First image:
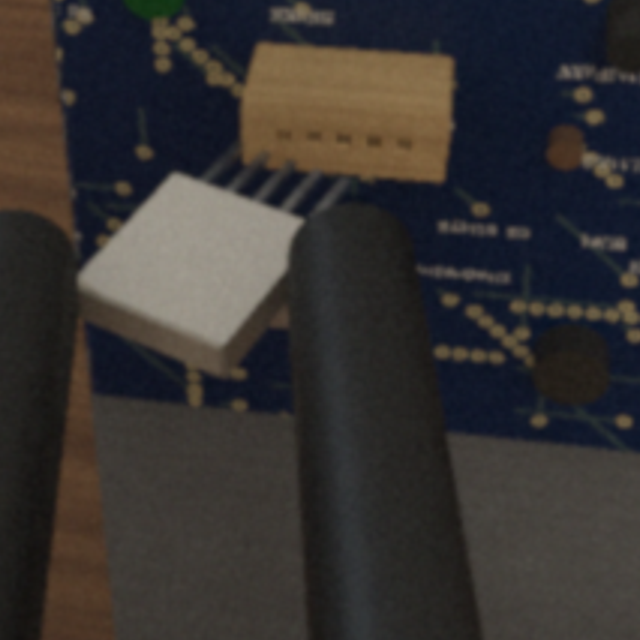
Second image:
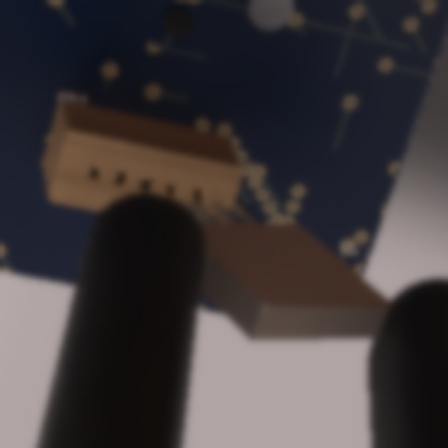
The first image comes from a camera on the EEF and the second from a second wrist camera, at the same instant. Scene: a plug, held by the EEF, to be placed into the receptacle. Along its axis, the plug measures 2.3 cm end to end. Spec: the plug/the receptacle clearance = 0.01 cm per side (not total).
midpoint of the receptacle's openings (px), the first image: (343, 140)
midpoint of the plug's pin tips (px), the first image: (292, 163)
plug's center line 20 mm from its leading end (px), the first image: (164, 309)
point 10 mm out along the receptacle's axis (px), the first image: (329, 217)
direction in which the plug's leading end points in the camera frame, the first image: [0.54, -0.51, 0.67]
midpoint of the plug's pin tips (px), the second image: (191, 203)
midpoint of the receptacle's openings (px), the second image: (146, 184)
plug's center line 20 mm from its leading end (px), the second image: (308, 307)
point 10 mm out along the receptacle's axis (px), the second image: (160, 228)
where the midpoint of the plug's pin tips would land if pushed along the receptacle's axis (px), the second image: (187, 189)
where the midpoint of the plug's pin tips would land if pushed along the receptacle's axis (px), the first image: (297, 139)
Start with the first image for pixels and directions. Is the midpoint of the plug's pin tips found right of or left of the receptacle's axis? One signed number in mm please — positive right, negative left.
-3.8
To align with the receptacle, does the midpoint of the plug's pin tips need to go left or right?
right
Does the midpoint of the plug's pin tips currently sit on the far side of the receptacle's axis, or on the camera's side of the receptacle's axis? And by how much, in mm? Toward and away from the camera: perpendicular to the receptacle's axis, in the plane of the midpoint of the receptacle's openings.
far side, 0.9 mm
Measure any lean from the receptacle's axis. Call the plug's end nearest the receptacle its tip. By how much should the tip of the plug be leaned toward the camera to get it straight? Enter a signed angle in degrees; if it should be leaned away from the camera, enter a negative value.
-4°
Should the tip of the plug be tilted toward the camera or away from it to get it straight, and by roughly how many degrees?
Away from the camera, 4°
